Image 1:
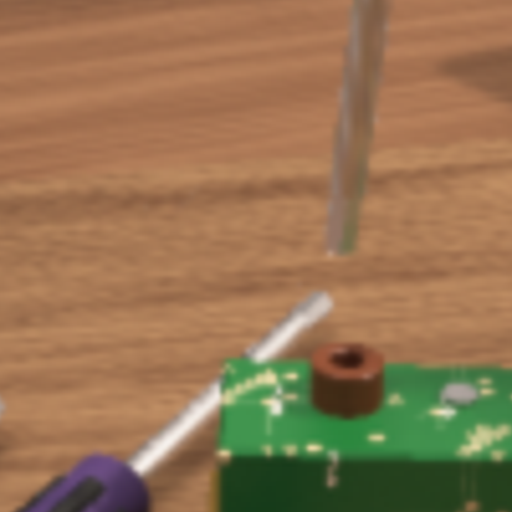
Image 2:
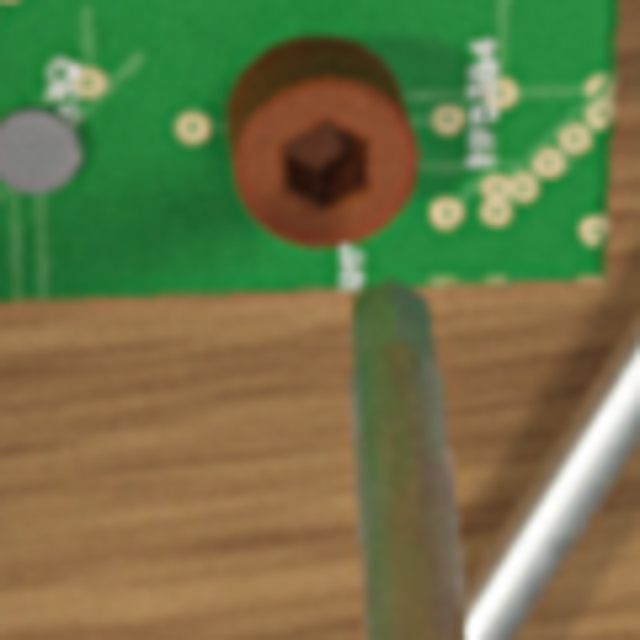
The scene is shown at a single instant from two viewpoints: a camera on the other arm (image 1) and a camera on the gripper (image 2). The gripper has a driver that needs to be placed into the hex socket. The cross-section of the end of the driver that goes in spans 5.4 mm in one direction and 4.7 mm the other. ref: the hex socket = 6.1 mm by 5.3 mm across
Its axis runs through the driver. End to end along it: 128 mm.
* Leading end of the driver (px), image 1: (339, 248)
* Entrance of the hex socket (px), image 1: (347, 358)
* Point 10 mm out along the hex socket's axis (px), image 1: (349, 302)
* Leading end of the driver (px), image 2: (389, 317)
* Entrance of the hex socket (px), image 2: (327, 167)
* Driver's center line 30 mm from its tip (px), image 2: (408, 539)
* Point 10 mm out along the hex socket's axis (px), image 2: (344, 235)
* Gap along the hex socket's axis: 18 mm
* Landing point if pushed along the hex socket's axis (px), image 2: (356, 187)
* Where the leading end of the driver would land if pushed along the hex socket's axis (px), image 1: (335, 353)

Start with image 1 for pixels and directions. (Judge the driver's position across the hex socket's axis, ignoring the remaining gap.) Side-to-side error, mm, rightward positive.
-2 mm

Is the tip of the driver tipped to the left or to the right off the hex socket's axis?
Left

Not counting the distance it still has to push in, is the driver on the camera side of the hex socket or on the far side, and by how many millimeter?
On the far side, 1 mm.

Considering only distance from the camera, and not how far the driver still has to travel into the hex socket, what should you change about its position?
Move it closer to the camera

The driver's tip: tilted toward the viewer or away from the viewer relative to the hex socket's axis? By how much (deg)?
Away, 3°

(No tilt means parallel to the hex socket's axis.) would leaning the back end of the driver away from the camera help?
yes
